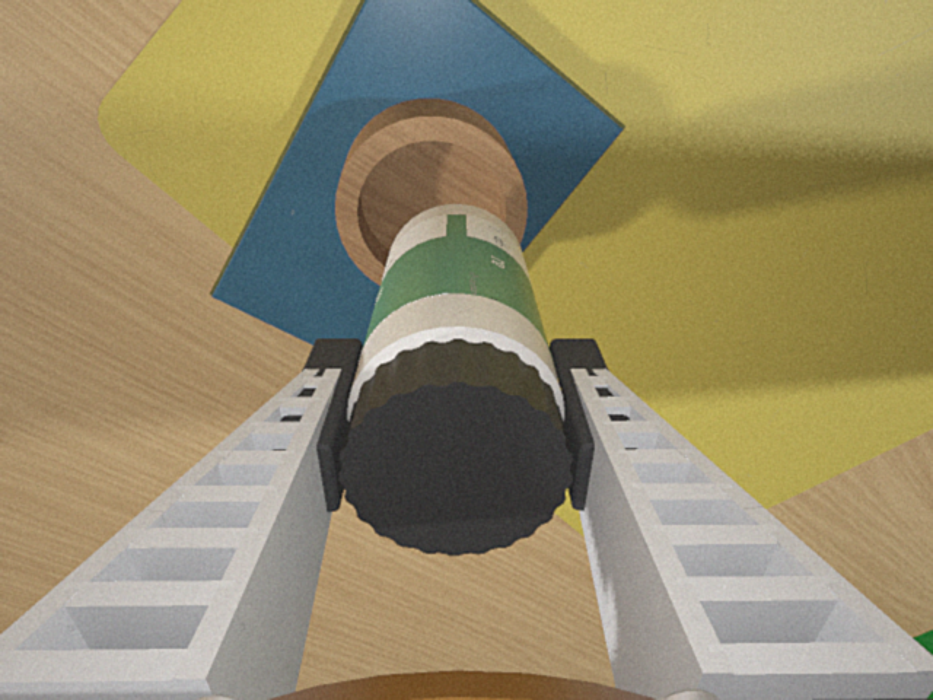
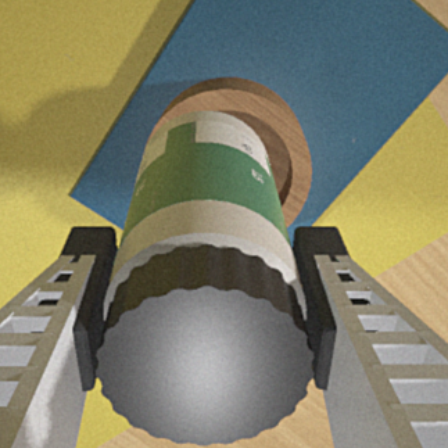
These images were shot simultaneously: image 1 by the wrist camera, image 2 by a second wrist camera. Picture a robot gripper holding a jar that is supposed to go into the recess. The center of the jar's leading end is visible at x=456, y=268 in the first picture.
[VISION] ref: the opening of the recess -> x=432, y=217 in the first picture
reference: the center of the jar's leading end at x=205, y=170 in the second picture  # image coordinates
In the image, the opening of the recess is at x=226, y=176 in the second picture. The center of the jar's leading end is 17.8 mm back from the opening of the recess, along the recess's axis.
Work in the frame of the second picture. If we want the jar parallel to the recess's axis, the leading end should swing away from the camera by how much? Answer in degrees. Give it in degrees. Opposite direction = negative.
4
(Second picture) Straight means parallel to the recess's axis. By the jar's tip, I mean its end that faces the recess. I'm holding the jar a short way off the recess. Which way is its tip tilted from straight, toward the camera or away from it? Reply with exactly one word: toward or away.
toward
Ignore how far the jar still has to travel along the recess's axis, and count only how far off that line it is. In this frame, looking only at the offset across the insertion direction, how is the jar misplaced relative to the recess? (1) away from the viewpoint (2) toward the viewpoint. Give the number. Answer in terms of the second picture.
2
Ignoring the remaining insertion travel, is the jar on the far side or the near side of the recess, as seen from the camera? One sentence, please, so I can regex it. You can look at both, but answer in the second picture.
It is on the near side.
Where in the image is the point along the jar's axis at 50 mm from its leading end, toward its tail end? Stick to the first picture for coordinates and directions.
x=456, y=364
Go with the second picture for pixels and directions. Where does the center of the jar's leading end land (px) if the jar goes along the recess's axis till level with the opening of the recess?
x=208, y=152
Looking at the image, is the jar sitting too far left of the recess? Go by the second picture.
Yes
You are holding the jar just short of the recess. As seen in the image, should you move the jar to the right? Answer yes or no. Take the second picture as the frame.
Yes
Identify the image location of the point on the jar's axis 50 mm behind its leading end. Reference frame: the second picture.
x=205, y=264
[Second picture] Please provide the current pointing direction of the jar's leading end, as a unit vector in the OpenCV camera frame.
[-0.02, -0.52, 0.86]
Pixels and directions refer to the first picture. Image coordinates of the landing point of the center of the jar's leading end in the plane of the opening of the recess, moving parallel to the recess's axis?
x=452, y=241
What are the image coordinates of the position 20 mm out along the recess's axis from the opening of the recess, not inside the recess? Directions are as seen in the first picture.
x=434, y=246
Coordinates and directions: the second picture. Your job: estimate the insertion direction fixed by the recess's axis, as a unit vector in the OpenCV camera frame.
[0.04, -0.45, 0.89]
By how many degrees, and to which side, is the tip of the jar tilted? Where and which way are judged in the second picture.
4° to the left
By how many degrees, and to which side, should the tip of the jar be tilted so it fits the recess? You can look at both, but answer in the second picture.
4° to the right
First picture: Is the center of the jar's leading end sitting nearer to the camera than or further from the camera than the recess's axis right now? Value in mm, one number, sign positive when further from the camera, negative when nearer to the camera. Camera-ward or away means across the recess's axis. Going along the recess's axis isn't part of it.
8.4
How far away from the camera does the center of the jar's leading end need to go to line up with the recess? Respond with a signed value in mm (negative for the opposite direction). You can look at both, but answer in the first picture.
-8.4
